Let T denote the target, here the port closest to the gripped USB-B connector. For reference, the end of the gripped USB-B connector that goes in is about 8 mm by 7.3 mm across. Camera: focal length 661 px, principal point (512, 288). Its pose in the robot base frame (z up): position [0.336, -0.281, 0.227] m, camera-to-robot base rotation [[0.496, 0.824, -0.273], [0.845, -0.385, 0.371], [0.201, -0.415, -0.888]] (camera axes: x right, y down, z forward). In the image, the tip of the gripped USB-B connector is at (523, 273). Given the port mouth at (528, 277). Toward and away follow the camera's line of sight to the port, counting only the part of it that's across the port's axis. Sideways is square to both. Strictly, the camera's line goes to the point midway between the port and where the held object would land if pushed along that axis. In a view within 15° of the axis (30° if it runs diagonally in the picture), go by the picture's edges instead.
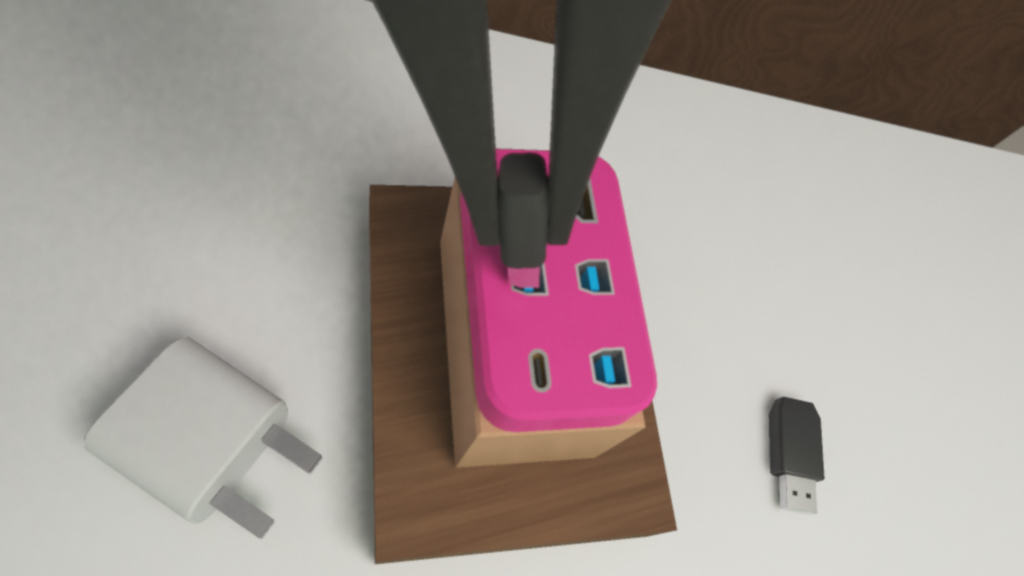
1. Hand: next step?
Tilt the gripped USB-B connector's rear end 13° to the right, pivoting on its lower end. Roll it 6° anticlockwise, as seen from its rear end. Move the gripped USB-B connector 1.4 mm to the right and 1.0 mm further from the camera. Then guide it straight in.
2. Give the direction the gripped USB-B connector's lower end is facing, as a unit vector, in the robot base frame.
[0.16, 0.16, -0.97]
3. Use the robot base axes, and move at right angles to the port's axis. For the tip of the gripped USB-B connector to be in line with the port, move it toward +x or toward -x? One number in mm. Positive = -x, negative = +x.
-0.6
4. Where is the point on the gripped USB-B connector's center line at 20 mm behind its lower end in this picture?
(523, 228)
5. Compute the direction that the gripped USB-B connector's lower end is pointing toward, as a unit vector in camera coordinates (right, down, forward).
[0.02, 0.48, 0.88]
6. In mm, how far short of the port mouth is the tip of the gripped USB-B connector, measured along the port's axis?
2.4 mm
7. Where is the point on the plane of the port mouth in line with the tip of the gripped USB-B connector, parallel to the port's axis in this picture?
(521, 277)
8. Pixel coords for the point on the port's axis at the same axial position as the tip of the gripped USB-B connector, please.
(530, 273)
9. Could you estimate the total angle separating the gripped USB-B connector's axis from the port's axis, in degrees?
13
